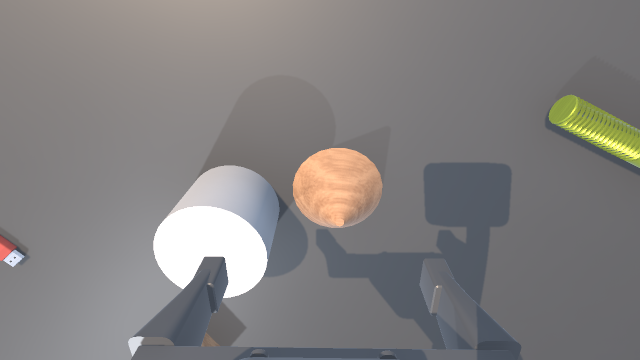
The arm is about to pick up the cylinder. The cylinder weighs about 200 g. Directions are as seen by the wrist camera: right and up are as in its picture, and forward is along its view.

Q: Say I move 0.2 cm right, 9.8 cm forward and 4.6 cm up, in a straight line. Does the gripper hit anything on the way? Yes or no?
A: Yes

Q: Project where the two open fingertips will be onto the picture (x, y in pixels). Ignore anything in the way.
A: (267, 168) and (381, 169)

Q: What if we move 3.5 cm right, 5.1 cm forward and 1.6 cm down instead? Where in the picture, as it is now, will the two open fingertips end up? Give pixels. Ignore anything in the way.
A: (313, 274) and (456, 275)

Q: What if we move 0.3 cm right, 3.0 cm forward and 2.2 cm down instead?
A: (249, 298) and (409, 300)

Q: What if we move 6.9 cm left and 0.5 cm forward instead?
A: (70, 266) and (256, 268)

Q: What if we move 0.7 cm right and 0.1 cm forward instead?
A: (244, 269) and (436, 271)
